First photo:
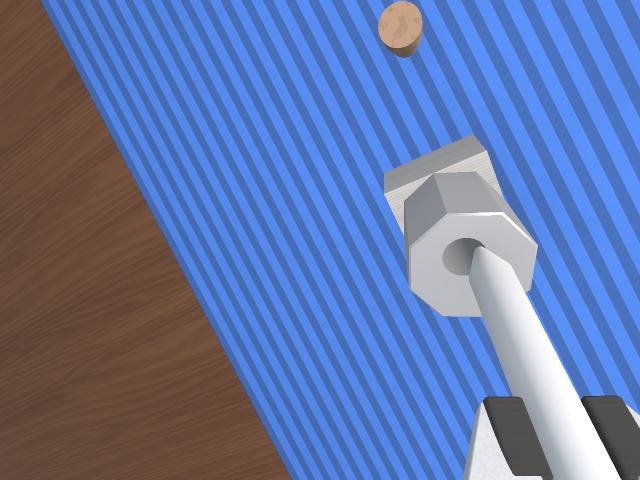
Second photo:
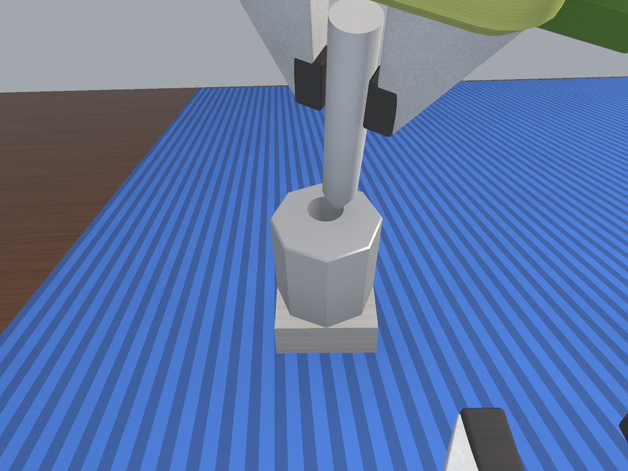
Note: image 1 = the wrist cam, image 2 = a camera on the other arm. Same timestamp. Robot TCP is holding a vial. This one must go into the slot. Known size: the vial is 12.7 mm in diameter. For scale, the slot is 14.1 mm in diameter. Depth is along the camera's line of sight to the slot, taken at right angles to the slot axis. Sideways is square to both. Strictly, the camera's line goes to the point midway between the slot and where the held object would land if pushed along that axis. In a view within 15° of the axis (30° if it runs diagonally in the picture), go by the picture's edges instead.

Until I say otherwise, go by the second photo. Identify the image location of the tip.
(338,205)
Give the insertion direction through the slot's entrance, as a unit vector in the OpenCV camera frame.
[0.01, 0.69, 0.73]
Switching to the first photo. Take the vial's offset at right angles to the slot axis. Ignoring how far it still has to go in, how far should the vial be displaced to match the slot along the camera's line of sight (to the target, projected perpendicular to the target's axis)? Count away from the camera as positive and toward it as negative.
+1.0 mm
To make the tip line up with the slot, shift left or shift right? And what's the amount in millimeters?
5.0 mm left
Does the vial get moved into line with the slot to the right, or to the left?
left
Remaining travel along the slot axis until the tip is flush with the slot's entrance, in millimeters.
0.6 mm
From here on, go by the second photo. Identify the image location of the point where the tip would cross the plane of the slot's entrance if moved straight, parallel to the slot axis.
(338,206)
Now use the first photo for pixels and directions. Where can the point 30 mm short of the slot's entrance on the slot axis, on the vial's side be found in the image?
(484,312)
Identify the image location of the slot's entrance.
(464,257)
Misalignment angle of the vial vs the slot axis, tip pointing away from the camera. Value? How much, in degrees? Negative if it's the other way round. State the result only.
-15
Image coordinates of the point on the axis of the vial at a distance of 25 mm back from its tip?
(506,310)
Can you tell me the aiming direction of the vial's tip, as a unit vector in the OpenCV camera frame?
[0.00, -0.64, 0.77]
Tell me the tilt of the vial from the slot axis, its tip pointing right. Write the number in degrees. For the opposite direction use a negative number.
-1
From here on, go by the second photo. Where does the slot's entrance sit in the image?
(325,208)
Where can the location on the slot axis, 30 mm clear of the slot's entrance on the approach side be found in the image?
(326,143)
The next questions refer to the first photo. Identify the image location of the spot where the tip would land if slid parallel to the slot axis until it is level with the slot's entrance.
(479,249)
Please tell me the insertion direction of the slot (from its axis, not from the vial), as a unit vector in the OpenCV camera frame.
[0.14, -0.45, 0.88]
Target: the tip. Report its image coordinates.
(479,250)
